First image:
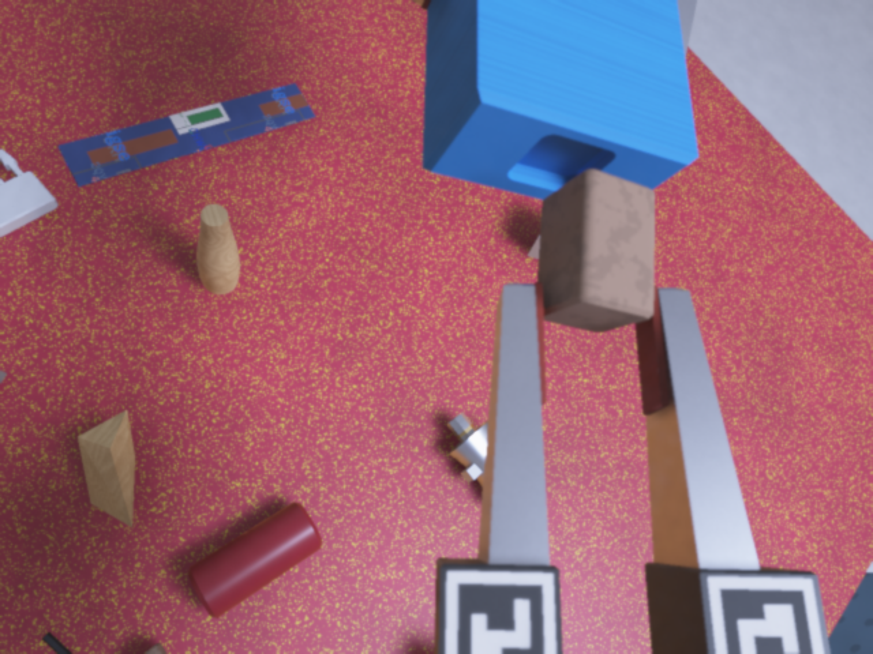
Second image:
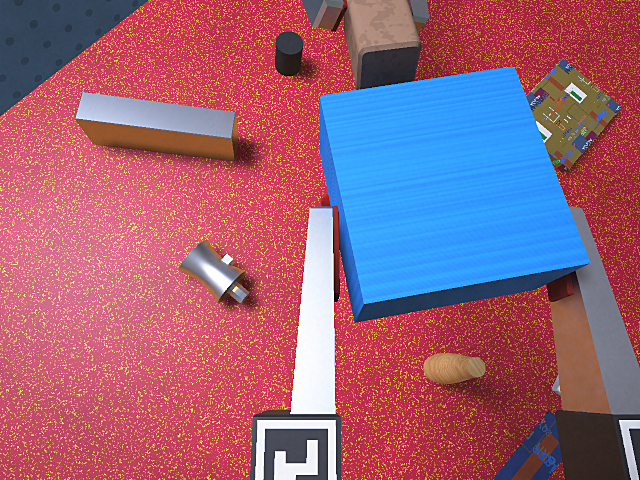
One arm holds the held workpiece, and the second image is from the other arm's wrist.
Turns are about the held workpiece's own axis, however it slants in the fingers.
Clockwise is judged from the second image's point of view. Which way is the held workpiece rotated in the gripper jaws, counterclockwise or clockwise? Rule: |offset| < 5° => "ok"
counterclockwise
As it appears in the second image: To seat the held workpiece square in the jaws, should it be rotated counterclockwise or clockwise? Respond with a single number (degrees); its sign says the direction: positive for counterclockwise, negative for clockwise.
-22
